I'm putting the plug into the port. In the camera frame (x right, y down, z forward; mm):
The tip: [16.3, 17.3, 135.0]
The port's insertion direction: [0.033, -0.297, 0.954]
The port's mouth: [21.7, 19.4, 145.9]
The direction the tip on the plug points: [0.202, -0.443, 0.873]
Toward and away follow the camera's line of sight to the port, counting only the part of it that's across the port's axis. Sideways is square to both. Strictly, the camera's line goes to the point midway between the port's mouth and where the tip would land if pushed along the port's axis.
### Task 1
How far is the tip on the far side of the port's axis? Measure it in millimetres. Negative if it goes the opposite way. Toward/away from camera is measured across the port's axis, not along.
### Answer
-6.3

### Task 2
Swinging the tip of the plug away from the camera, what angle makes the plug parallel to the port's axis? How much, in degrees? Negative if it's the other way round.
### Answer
+7

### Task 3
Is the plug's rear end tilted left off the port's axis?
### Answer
yes

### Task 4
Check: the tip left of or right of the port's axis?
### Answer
left
